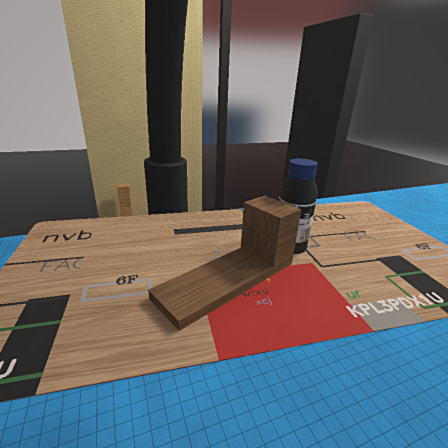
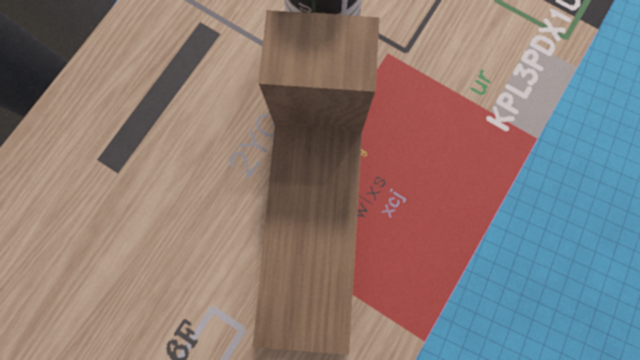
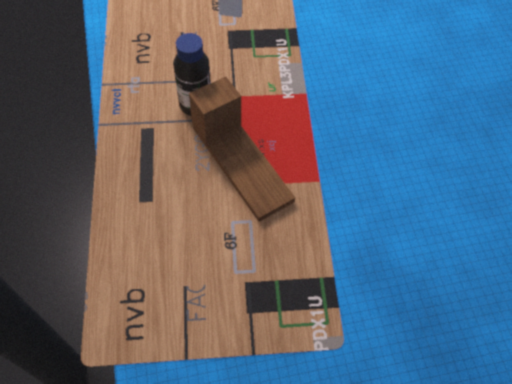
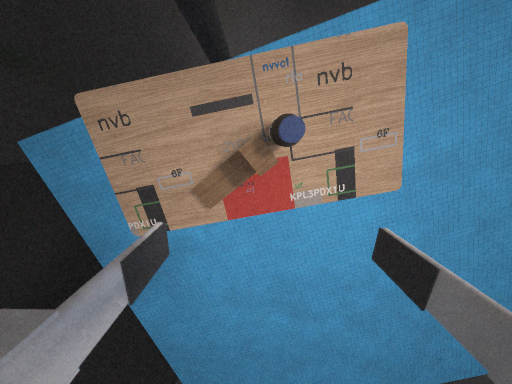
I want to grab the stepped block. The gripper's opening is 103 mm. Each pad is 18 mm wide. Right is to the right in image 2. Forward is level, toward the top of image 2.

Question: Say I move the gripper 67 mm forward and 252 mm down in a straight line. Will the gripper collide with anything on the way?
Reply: Yes.
